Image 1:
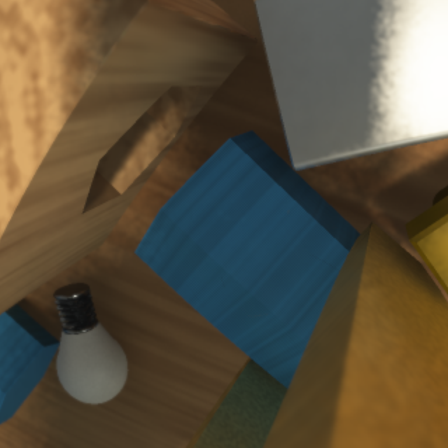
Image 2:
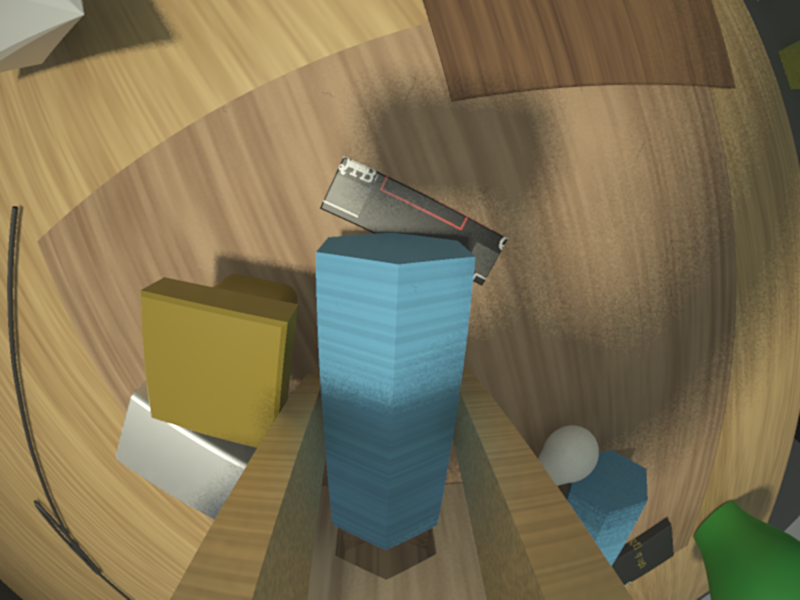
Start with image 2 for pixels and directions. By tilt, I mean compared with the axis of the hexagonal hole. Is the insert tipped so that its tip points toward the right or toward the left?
Its tip points toward the left.
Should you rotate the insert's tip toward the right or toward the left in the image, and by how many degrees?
Toward the right, 2°
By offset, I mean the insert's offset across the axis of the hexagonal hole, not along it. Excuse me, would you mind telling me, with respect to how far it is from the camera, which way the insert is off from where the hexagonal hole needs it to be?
Too far from the camera
